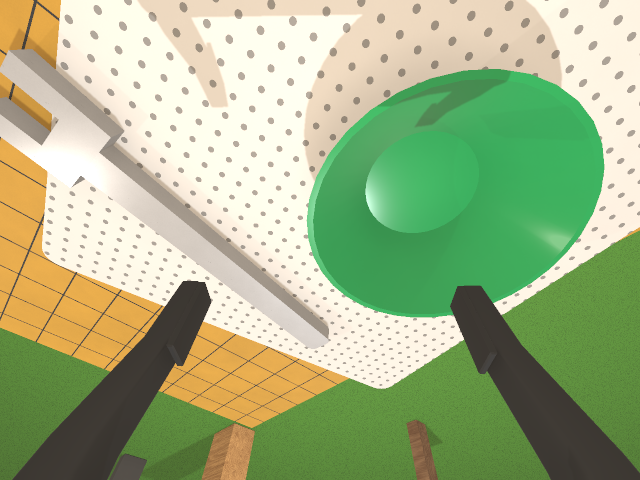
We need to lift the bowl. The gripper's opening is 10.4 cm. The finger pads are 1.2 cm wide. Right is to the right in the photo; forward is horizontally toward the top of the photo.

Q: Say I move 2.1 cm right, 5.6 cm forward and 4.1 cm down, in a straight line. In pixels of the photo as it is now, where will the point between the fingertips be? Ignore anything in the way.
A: [380, 133]

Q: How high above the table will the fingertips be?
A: 6.1 cm

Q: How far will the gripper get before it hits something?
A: All the way

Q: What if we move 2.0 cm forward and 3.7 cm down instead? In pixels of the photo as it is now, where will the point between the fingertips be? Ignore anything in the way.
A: [330, 209]

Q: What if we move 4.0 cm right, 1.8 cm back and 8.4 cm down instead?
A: [387, 225]

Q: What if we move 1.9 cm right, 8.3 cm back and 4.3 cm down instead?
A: [354, 333]

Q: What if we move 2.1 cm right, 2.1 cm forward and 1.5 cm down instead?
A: [379, 233]

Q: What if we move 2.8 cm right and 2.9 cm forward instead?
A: [405, 240]

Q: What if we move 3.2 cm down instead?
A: [329, 248]

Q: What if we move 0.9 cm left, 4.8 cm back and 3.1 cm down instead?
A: [314, 311]

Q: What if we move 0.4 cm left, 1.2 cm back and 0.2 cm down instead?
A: [319, 308]
